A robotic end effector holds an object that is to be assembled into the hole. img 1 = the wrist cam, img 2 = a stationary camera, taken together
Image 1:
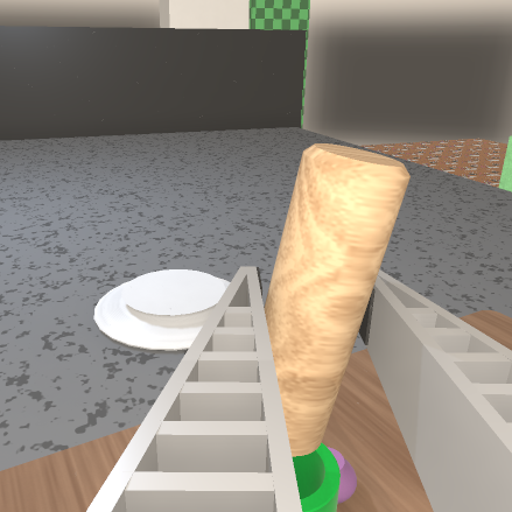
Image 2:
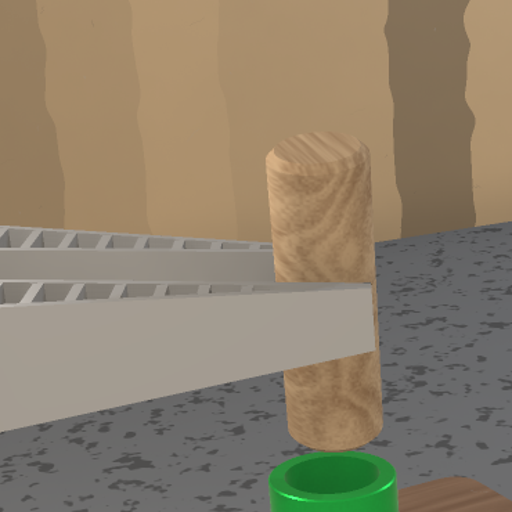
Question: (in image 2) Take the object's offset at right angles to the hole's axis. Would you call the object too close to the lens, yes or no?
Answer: No
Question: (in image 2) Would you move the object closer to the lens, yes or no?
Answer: Yes
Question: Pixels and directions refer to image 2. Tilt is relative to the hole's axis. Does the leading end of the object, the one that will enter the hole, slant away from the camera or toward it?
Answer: away
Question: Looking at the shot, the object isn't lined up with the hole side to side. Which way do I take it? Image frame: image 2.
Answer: Left
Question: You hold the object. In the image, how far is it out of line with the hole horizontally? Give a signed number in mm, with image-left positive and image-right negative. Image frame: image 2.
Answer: -1.8 mm
